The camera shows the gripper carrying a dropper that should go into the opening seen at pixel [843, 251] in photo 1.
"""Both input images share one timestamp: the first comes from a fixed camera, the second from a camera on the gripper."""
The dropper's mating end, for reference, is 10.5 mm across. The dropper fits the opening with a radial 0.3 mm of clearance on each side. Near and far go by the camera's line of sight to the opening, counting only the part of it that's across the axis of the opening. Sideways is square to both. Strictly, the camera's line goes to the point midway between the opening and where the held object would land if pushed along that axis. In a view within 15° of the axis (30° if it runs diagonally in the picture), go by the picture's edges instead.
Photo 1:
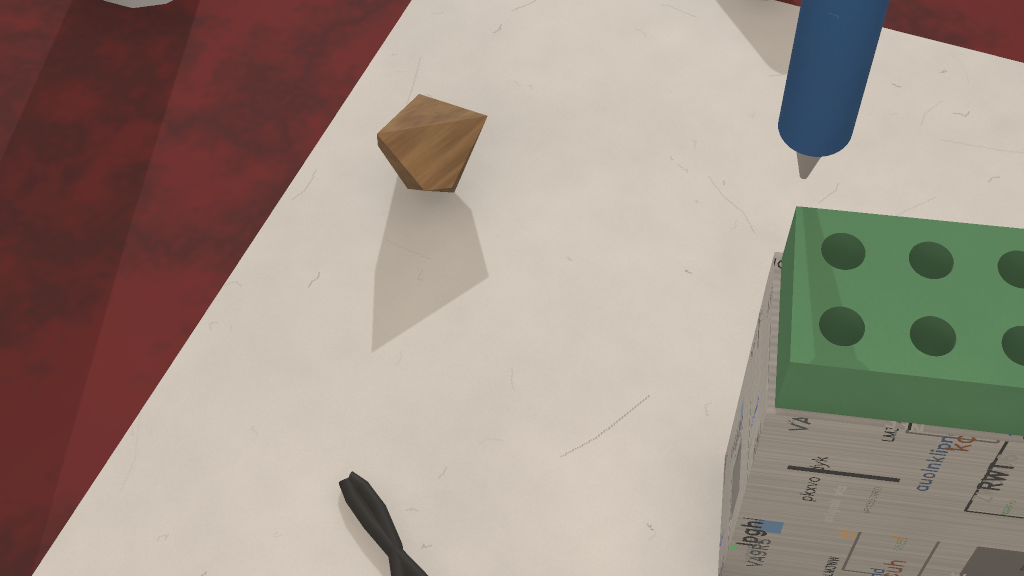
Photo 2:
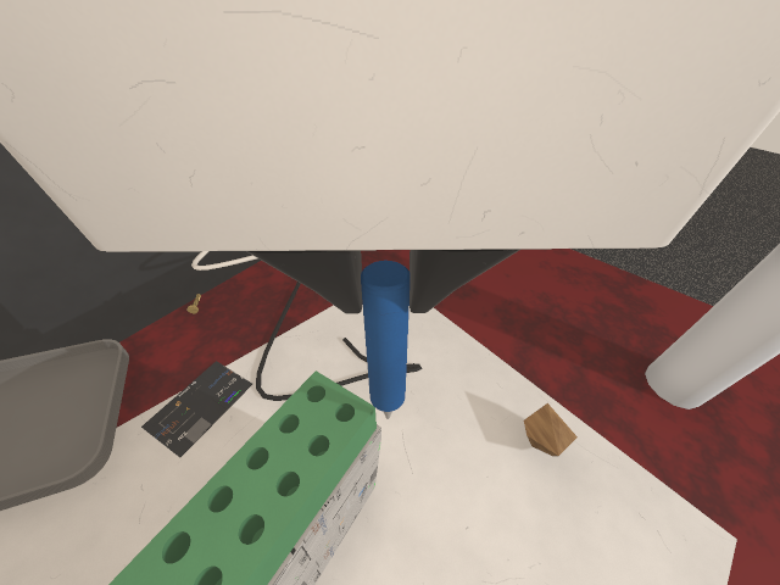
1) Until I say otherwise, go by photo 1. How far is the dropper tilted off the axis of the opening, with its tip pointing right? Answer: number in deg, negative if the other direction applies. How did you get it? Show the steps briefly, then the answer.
Tip at (803, 175)
50 mm back along its center line: (833, 49)
If it were straight, that would be at (839, 47)
The difference has a component of 5.0 px left
At about 4.5 px/mm, that's 5.0 / 4.5 = 1.1 mm
Its back end leans asin(1.1 / 50) = 1° that way, so its tip points right
Answer: 1
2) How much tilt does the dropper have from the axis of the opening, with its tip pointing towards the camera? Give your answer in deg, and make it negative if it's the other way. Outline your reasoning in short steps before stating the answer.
Tip at (803, 175)
50 mm back along its center line: (833, 49)
If it were straight, that would be at (839, 47)
The difference has a component of 3.9 px closer to the camera
At about 3.38 px/mm, that's 3.9 / 3.38 = 1.2 mm
Its back end leans asin(1.2 / 50) = 1° that way, so its tip points farther from the camera
Answer: -1
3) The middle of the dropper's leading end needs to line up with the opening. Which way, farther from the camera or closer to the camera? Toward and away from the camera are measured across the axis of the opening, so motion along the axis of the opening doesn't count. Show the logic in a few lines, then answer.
Photo 1: tip at (803, 175), opening at (843, 251)
Photo 2: tip at (387, 417), opening at (344, 412)
Let g be the gap along the axis, d the offset away from photo 1's camera, and s the offset to the right in photo 1
s ≈ -15.1 mm
In photo 1 it looks 15.3 mm out along the axis: 0.56 g + 0.83 d + 0.03 s = 15.3
In photo 2 it looks -8.1 mm out along the axis: 0.49 g - 0.76 d - 0.42 s = -8.1
Solving: g = 0.0 mm, d = 19.0 mm
Answer: closer
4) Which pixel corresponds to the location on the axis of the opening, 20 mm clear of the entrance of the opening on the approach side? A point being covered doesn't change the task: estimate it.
(859, 206)
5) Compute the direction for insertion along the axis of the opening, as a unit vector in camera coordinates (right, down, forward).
[0.03, 0.51, 0.86]
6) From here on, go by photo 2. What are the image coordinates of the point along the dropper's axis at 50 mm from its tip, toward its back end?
(386, 359)
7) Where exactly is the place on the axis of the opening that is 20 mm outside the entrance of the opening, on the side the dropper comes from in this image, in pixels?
(341, 392)
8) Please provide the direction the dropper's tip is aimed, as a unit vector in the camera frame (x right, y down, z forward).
[0.01, 0.77, 0.64]
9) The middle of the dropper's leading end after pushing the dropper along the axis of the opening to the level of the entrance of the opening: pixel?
(387, 417)
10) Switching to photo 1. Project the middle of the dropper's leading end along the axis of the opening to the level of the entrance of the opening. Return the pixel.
(803, 176)
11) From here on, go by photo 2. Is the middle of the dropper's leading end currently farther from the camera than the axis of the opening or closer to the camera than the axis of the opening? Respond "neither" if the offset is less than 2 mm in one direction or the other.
closer
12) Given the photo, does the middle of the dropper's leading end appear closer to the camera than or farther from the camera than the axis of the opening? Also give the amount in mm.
closer, 6.6 mm
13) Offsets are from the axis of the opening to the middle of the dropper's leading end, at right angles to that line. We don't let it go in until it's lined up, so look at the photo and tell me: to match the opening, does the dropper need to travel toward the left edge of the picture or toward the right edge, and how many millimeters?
Toward the left edge, 23.3 mm
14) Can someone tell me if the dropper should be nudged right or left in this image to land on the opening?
It should be nudged left.
